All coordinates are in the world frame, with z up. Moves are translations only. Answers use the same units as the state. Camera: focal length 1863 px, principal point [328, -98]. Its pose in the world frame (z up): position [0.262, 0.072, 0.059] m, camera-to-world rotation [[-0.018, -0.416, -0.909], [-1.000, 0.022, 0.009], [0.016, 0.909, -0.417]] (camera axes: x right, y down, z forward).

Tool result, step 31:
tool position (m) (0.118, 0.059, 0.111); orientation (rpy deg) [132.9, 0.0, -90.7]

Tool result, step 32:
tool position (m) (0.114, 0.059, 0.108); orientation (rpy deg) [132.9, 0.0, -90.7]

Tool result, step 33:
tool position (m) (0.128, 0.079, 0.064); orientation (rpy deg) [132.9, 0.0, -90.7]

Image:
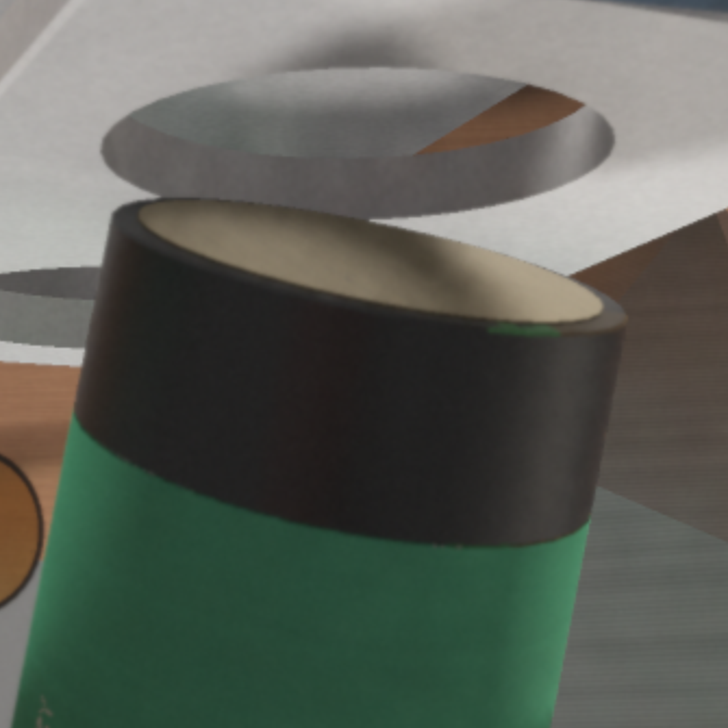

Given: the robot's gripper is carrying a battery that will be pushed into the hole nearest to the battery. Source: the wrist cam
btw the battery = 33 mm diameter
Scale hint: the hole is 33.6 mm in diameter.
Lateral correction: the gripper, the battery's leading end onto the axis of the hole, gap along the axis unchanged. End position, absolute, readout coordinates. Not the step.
(0.126, 0.080, 0.064)
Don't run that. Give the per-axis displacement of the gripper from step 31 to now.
(0.010, 0.020, -0.047)
